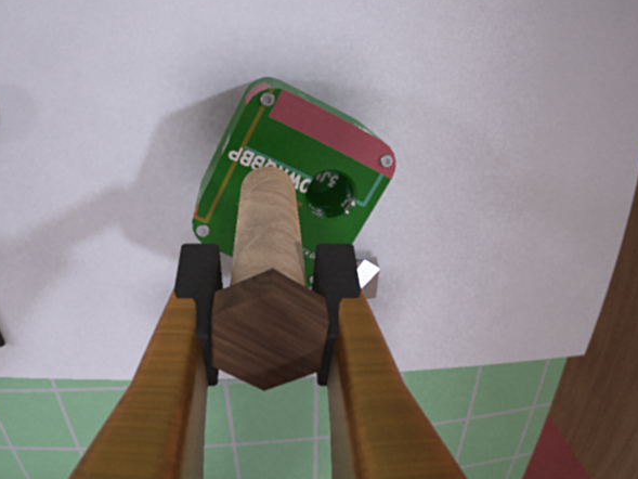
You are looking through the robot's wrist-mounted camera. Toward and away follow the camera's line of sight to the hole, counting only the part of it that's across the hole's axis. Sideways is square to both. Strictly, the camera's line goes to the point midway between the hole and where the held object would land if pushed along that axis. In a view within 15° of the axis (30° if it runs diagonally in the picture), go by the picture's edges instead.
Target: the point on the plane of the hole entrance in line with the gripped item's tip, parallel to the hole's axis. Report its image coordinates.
(264, 168)
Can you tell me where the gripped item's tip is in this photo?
(267, 188)
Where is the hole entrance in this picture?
(330, 196)
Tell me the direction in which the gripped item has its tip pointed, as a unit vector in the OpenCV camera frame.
[0.00, -0.54, 0.84]
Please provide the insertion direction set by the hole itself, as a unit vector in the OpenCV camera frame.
[-0.05, -0.47, 0.88]
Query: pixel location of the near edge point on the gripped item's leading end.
(260, 171)
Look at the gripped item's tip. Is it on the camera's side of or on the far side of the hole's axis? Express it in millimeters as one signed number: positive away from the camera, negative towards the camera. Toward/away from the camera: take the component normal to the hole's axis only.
-18
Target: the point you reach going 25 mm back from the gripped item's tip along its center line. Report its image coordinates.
(268, 224)
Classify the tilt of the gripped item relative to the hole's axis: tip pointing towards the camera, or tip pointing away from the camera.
towards
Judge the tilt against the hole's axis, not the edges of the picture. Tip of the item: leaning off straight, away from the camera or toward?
Toward
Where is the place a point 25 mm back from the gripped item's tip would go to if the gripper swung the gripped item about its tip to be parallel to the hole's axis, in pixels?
(273, 218)
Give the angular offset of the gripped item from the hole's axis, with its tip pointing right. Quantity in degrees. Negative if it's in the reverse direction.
4
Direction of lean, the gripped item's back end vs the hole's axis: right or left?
left
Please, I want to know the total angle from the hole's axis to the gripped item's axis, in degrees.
5
